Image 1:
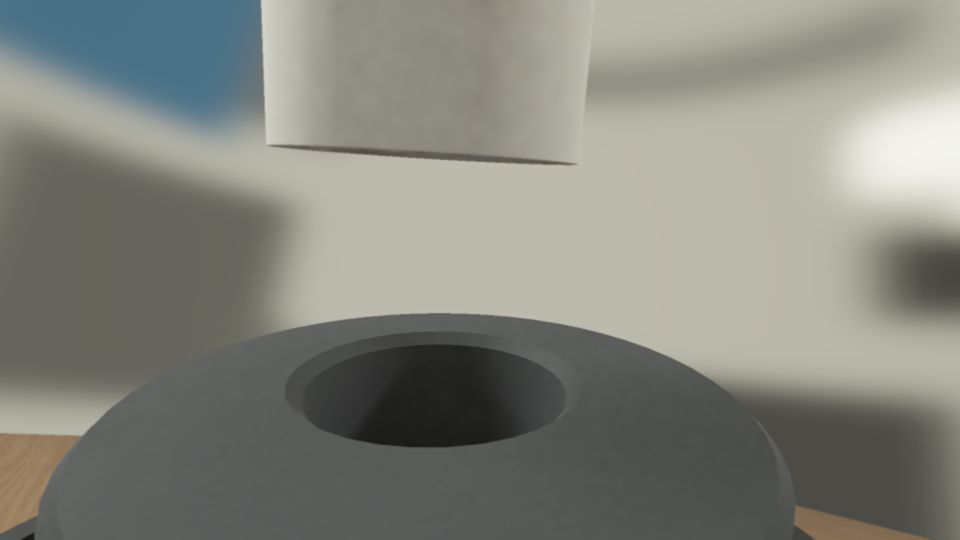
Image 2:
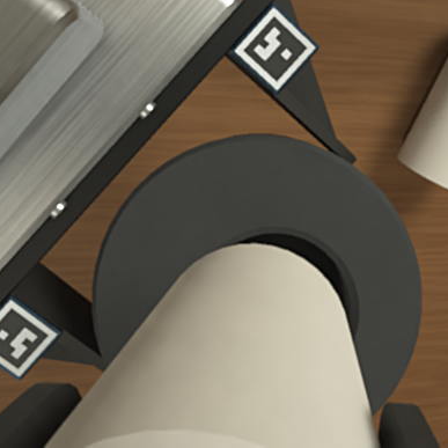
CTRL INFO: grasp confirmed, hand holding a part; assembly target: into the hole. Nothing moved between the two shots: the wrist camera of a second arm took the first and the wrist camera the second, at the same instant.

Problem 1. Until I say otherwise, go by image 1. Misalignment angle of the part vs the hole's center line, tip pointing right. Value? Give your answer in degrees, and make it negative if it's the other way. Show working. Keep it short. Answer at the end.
Tip at (428, 156)
10 mm back along its center line: (431, 71)
If it were straight, that would be at (428, 72)
The difference has a component of 2.5 px right
At about 8.25 px/mm, that's 2.5 / 8.25 = 0.3 mm
Its rear end leans asin(0.3 / 10) = 2° that way, so its tip points left
So: -2

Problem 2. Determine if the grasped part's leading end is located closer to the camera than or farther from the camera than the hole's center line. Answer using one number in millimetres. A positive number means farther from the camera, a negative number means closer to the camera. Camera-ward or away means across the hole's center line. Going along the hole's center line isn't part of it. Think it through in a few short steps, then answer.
Image 1: tip at (428, 156), hole at (437, 372)
Image 2: tip at (252, 339), hole at (274, 311)
Let g be the gap along the axis, d the offset away from image 1's camera, and s the offset to the right in image 1
s ≈ -1.5 mm
In image 1 it looks 26.6 mm out along the axis: 0.93 g + 0.37 d = 26.6
In image 2 it looks -4.5 mm across the axis (right is positive): 0.8 d - 0.61 s = -4.5
Solving: g = 31.3 mm, d = -6.8 mm
So: -6.8

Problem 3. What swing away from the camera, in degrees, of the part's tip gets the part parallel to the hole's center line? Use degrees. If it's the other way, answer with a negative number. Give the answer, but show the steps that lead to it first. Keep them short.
If it were straight, the part would be seen about 94° from end-on
It's seen about 91° from end-on
Its rear end leans 94 - 91 = 3° closer to the camera, so its tip points farther from the camera
So: -3

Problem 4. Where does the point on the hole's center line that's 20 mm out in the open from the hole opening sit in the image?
(438, 240)

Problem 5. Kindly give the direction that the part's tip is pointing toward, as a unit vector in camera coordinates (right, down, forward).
[-0.06, 0.98, 0.21]

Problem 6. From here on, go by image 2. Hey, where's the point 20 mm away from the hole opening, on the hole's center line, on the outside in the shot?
(276, 342)

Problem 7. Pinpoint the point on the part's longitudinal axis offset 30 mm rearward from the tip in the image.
(235, 422)

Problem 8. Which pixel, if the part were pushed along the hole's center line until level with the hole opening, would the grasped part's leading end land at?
(255, 291)

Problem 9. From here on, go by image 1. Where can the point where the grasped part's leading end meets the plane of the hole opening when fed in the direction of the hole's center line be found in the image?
(427, 391)
